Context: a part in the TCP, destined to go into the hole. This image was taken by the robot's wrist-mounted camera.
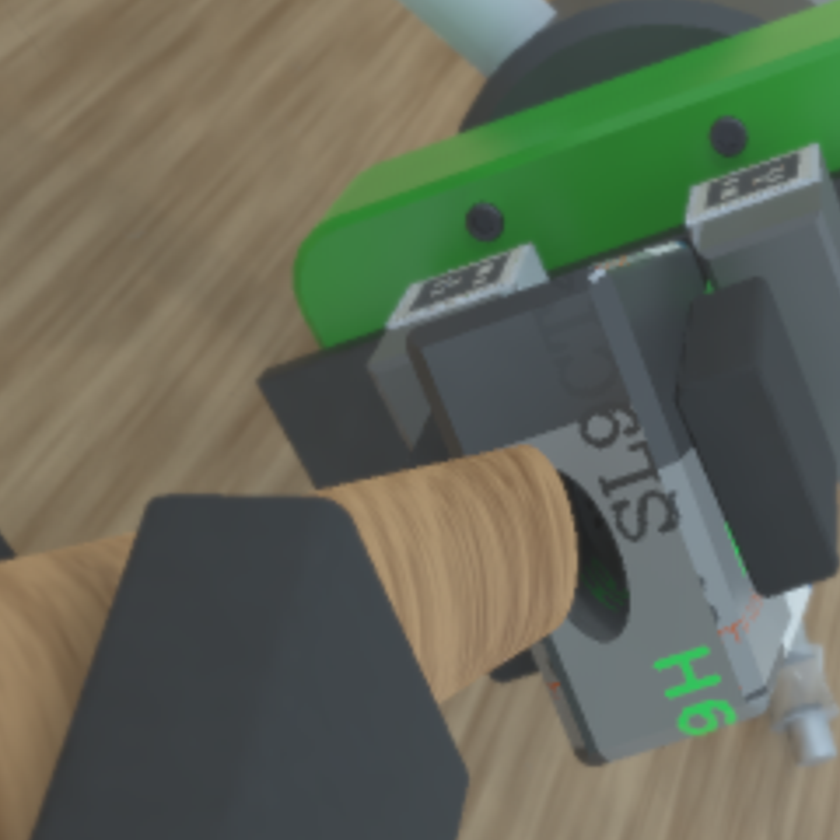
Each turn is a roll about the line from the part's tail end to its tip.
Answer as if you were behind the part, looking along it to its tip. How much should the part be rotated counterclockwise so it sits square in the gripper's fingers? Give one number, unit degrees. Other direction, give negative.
-5
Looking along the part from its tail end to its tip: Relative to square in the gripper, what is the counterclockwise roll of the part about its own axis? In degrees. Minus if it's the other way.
5
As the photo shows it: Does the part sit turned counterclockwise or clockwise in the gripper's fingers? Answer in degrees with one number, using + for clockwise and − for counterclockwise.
-5
